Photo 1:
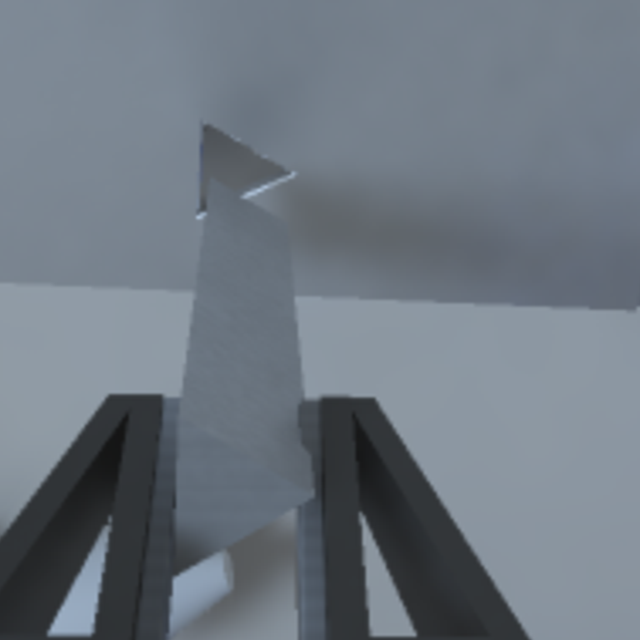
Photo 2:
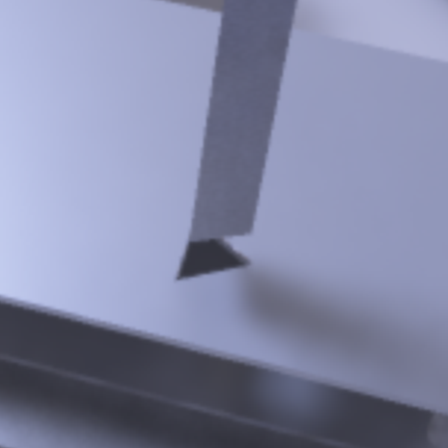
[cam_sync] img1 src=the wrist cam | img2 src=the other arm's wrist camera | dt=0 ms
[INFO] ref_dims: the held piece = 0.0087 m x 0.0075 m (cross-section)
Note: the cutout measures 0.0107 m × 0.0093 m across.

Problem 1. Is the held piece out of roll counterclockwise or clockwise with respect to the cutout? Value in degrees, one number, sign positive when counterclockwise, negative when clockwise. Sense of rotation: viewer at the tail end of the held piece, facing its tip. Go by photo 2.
+2
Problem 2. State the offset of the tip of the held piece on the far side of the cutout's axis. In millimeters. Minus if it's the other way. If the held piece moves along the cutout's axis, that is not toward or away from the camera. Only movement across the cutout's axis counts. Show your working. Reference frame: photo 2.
Photo 2: tip at (214, 226), cutout at (208, 252)
Photo 1: tip at (234, 222), cutout at (231, 171)
Let g be the gap along the axis, d the offset away from photo 2's camera, and s the offset to the right in photo 2
s ≈ 0.5 mm
In photo 2 it looks 3.5 mm out along the axis: 0.54 g + 0.84 d = 3.5
In photo 1 it looks 4.7 mm out along the axis: 0.51 g - 0.84 d - 0.15 s = 4.7
Solving: g = 7.9 mm, d = -0.9 mm
=> -0.9
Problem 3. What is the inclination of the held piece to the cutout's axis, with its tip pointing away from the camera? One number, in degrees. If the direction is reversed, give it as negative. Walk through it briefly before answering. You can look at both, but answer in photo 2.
If it were straight, the held piece would be seen about 34° from end-on
It's seen about 52° from end-on
Its tail end leans 52 - 34 = 18° away from the camera, so its tip points towards the camera
=> -18
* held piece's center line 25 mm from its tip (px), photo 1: (230, 311)
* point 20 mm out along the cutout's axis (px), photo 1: (223, 293)
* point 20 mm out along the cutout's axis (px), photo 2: (216, 163)
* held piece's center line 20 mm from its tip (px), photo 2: (235, 94)
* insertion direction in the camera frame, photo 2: [0.00, 0.44, 0.90]
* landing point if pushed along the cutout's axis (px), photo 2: (211, 258)
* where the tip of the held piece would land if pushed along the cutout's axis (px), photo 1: (237, 178)
